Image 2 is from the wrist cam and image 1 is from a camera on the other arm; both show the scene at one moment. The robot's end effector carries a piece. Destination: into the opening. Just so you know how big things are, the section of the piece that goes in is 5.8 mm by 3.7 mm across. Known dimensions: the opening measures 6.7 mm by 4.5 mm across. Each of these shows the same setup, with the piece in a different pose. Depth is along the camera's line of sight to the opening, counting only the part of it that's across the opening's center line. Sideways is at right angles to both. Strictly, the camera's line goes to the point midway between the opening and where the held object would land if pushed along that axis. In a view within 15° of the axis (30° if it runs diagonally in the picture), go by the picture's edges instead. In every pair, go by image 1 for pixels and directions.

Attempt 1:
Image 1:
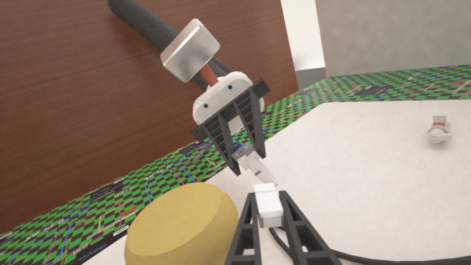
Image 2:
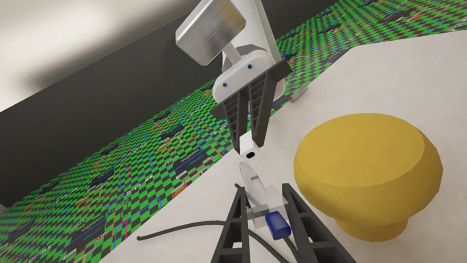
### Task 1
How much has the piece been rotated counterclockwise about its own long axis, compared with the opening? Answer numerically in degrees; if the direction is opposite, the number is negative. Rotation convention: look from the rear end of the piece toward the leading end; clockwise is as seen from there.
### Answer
-31

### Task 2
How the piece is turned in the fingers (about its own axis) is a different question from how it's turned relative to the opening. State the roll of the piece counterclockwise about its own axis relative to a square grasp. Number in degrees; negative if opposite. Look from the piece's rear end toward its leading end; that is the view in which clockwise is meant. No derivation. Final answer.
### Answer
1

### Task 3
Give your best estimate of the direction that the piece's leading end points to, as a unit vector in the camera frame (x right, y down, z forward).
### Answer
[0.35, 0.30, -0.89]

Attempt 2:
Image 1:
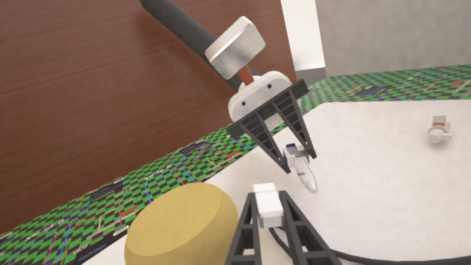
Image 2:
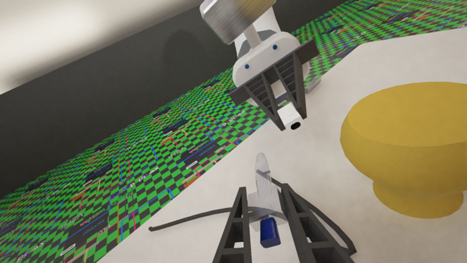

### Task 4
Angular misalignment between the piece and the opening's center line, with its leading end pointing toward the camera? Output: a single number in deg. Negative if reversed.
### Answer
0

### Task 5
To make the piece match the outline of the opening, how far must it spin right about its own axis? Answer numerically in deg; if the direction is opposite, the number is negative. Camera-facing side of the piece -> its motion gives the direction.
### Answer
7

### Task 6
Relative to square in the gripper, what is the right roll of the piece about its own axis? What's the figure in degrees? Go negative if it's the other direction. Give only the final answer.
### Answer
22

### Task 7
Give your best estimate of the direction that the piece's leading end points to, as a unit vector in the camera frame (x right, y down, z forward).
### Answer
[-0.02, 0.37, -0.93]

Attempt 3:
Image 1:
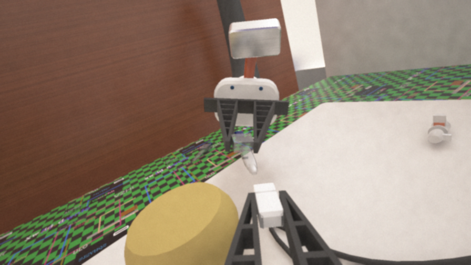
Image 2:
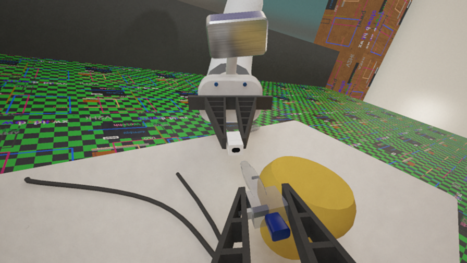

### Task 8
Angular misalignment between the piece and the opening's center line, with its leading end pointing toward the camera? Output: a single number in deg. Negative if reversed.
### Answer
-6

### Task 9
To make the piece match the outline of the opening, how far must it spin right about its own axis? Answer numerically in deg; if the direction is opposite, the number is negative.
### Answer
-5

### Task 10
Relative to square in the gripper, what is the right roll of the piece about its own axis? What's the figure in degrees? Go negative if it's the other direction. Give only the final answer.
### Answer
-1

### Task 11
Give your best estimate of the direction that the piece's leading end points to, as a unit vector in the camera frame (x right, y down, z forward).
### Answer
[0.15, 0.41, -0.90]

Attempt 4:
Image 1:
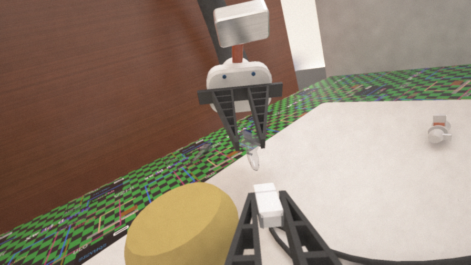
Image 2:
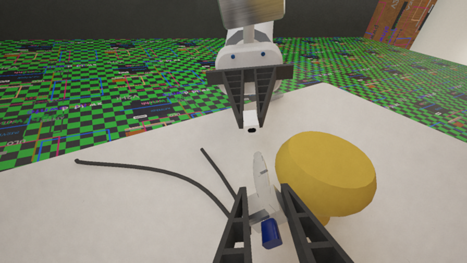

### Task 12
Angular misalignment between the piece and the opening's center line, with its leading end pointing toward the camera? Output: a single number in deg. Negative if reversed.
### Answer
-4

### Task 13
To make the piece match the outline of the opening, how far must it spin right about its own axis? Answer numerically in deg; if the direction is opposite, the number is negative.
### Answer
-29

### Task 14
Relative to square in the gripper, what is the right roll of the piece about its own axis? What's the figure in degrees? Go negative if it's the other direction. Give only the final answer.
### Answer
29

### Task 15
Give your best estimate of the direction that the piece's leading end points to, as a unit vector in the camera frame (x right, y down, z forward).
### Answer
[0.05, 0.41, -0.91]
